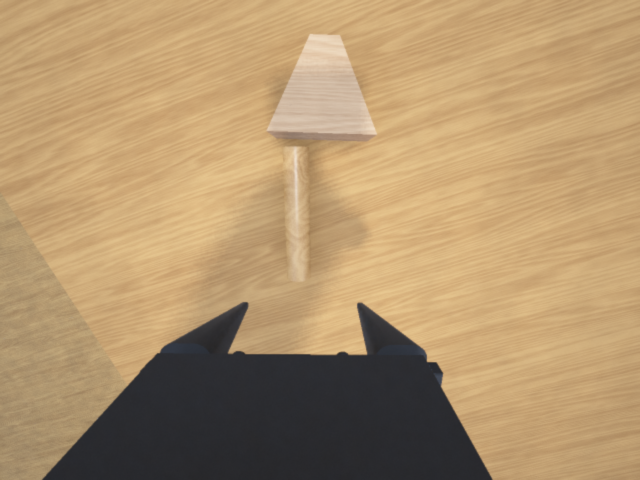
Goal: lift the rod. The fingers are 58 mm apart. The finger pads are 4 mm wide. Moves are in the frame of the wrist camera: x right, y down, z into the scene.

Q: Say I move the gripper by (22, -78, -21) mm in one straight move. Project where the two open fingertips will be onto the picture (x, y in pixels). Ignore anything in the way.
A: (282, 143) and (412, 143)

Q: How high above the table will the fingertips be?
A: 122 mm

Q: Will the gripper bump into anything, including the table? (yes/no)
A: no
